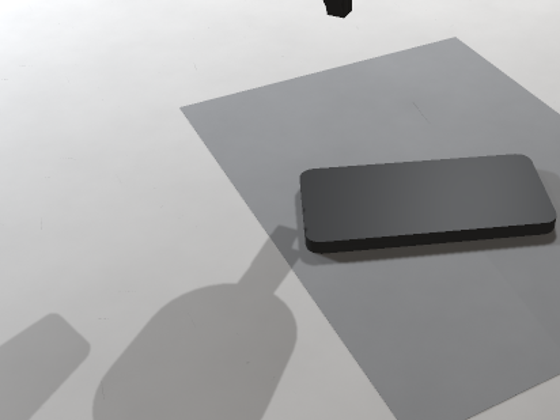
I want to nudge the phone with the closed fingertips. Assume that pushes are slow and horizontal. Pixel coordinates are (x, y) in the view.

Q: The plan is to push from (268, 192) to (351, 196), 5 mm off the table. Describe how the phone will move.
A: It slides along with almost no turn.

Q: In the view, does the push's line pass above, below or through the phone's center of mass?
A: Through it

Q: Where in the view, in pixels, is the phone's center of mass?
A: (424, 200)

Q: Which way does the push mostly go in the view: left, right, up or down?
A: right
